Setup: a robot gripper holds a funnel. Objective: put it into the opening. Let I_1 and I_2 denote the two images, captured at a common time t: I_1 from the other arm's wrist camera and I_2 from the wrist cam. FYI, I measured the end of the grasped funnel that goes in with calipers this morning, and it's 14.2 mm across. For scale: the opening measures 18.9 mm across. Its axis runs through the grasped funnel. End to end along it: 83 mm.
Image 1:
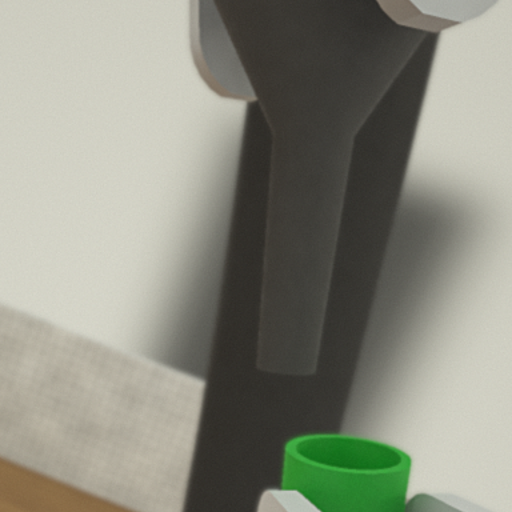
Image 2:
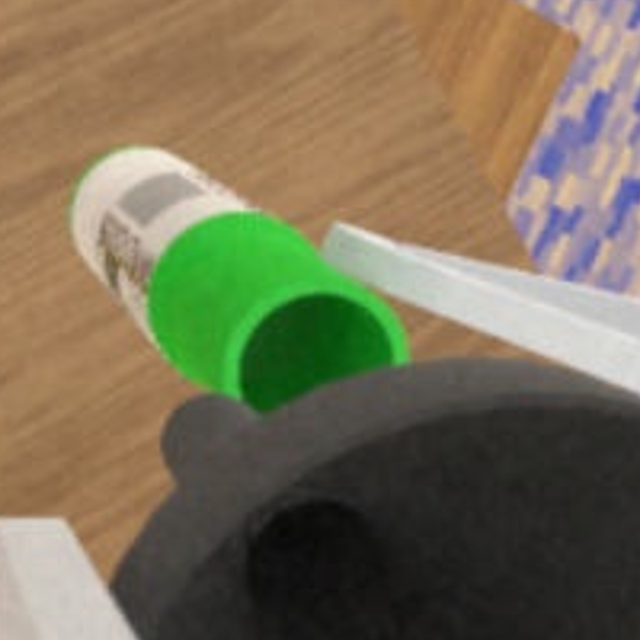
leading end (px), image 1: (285, 369)
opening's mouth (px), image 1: (347, 452)
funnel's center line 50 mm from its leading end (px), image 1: (318, 89)
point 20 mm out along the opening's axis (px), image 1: (360, 344)
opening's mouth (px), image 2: (316, 370)
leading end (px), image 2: (210, 441)
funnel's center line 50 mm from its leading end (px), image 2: (343, 600)
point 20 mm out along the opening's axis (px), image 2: (370, 417)
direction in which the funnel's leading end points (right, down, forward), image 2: [-0.03, -0.22, 0.97]
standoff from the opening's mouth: 12.7 mm
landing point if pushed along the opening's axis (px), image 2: (186, 410)
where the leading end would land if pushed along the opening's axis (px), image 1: (279, 431)
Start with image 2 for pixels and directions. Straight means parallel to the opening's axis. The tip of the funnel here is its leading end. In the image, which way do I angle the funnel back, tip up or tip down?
Tip up
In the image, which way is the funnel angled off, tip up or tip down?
Tip down
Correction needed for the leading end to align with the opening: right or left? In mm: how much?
right, 15.4 mm
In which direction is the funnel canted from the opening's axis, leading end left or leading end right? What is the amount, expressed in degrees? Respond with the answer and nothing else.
right, 0.9 degrees
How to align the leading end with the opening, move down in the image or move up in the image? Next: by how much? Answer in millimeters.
up, 4.8 mm
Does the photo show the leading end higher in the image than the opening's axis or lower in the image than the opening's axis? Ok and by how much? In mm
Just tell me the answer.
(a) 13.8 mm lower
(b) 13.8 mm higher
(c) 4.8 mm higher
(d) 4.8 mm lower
d
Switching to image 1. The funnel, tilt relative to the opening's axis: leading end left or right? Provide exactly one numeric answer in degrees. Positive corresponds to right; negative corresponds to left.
-1.4
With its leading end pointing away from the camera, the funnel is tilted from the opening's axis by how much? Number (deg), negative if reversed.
-2.1
